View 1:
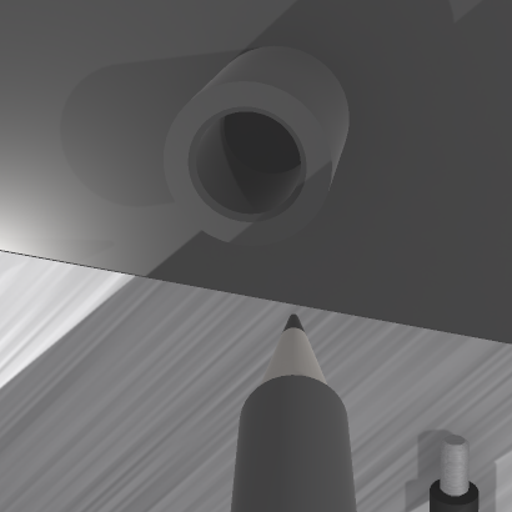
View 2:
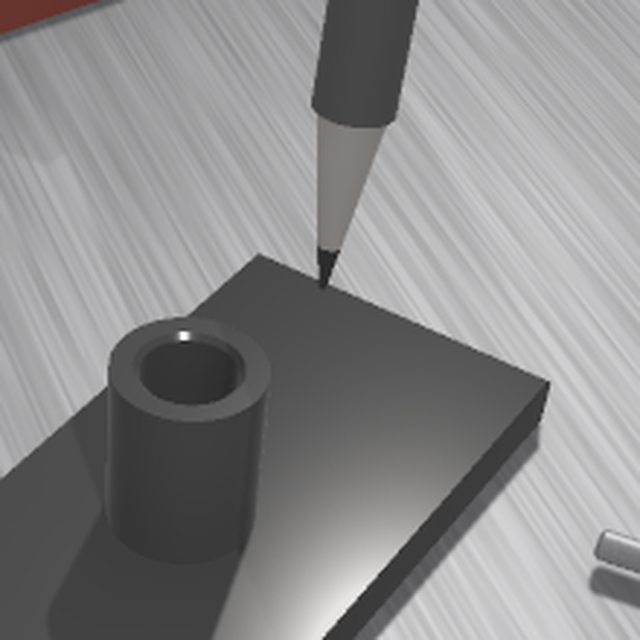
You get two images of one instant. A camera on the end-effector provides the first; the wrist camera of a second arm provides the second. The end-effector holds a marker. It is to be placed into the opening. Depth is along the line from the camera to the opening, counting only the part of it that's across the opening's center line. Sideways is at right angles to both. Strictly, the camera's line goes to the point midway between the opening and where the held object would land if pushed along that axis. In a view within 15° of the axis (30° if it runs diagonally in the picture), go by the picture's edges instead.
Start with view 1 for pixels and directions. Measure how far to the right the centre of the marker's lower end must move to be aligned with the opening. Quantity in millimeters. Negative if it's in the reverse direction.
-14.9
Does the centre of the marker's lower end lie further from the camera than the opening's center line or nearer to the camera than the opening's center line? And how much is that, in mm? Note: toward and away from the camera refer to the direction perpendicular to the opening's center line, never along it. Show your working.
View 1: leading end at (293, 317), opening at (246, 165)
View 2: leading end at (322, 287), opening at (189, 367)
Let g be the gap along the axis, d the offset away from view 1's camera, and s the offset to the right in view 1
s ≈ 14.9 mm
In view 1 it looks 14.0 mm out along the axis: 0.33 g + 0.93 d - 0.14 s = 14.0
In view 2 it looks 12.9 mm out along the axis: 0.78 g - 0.46 d + 0.43 s = 12.9
Solving: g = 15.3 mm, d = 11.9 mm
Final answer: 11.9 mm further
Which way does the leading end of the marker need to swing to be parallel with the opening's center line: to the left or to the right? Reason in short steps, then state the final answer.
Leading end at (293, 317)
30 mm back along its center line: (293, 435)
If it were straight, that would be at (256, 433)
The difference has a component of 34.2 px to the right
At about 9.29 px/mm, that's 34.2 / 9.29 = 3.7 mm
Its tail end leans asin(3.7 / 30) = 7° that way, so its leading end points to the left
Final answer: Right
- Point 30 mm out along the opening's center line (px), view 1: (202, 234)
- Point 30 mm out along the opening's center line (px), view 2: (199, 200)
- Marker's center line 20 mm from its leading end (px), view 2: (344, 161)
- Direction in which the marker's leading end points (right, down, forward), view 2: [-0.11, 0.73, 0.68]
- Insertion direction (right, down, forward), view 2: [-0.05, 0.64, 0.76]
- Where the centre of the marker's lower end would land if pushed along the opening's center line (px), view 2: (311, 369)
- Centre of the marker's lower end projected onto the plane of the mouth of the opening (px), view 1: (307, 274)
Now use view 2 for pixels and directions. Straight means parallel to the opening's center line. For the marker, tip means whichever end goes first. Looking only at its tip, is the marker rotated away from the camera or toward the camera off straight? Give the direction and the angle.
Toward the camera, 7°
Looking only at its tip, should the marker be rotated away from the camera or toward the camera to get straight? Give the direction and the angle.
Away from the camera, 7°
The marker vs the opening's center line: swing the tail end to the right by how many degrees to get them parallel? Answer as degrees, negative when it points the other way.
-3
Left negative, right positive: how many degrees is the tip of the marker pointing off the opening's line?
-3°
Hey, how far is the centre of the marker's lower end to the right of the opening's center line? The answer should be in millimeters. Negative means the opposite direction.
18.9
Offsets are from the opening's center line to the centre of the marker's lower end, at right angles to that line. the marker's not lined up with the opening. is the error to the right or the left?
to the right
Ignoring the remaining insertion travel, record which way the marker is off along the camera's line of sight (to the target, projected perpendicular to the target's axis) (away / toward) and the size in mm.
Away, 2.1 mm
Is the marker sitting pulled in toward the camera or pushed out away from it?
Pushed out away from the camera, 2.1 mm.
